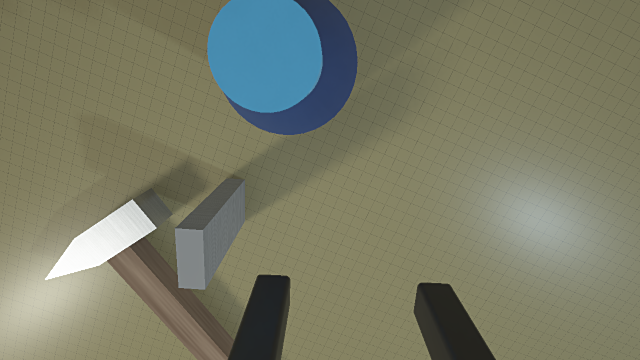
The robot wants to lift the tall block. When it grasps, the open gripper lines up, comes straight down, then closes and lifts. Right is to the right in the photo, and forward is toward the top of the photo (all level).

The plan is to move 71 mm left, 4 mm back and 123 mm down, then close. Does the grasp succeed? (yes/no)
no
